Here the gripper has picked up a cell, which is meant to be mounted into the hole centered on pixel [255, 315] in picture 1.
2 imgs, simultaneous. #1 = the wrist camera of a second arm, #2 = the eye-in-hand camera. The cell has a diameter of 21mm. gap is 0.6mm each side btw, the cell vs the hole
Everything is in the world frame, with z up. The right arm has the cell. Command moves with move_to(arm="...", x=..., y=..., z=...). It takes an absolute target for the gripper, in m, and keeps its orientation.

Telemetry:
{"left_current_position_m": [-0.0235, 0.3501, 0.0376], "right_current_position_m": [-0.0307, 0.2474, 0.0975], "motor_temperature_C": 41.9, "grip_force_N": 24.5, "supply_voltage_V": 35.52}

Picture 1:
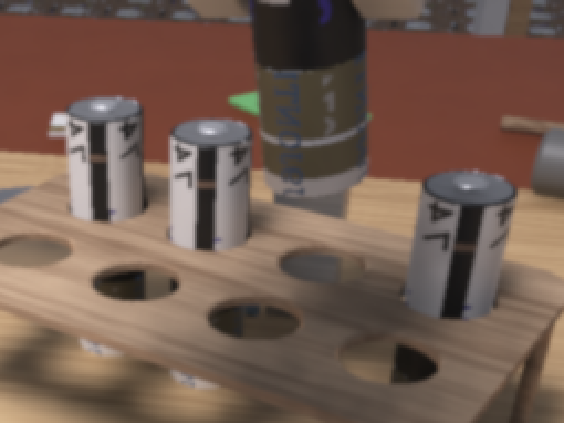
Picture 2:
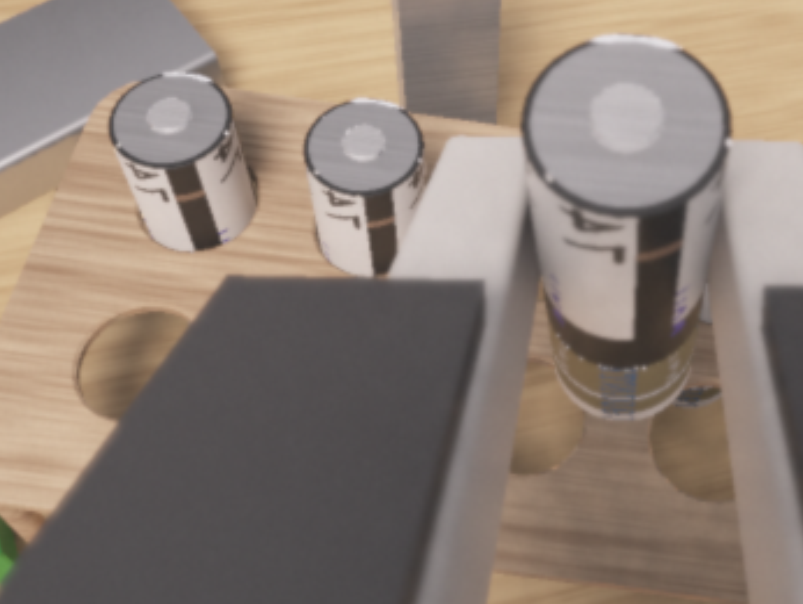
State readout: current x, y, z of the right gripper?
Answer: [-0.0307, 0.2474, 0.0975]
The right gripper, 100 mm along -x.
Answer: move_to(arm="right", x=-0.1307, y=0.2474, z=0.0975)
